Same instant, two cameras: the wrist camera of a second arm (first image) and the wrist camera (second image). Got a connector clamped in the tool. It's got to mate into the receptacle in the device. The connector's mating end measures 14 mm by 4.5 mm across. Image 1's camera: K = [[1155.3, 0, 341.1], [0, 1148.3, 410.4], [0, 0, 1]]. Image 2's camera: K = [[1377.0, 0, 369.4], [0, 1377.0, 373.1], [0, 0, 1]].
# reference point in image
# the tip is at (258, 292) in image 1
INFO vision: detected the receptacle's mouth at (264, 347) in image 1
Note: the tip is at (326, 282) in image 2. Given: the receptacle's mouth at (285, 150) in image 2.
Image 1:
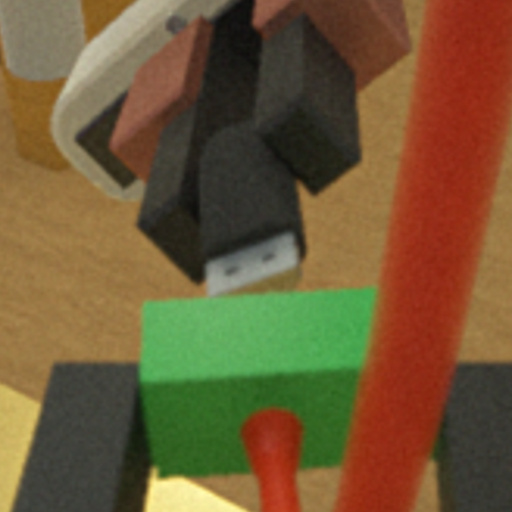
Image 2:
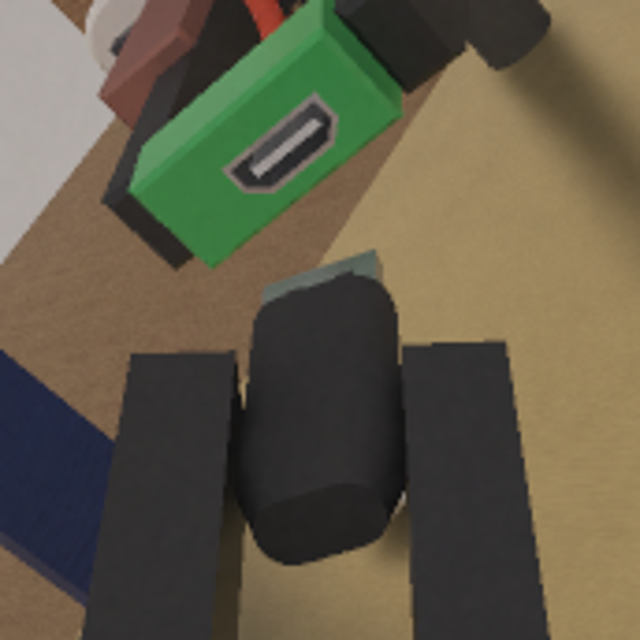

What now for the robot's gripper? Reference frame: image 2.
Twist the connector 20° anticlockwise, as seen from its back end. Move the connector 5.9 mm to the left and 6.0 mm nearer to the camera. Then guide it straight in.
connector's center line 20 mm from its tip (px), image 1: (251, 219)
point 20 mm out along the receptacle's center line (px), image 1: (255, 258)
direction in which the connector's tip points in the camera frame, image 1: [0.11, 0.67, -0.74]
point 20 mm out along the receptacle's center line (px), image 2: (279, 219)
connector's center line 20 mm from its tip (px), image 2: (323, 374)
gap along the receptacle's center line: 23.5 mm
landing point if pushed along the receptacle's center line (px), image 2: (328, 195)
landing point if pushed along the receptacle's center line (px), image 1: (267, 396)
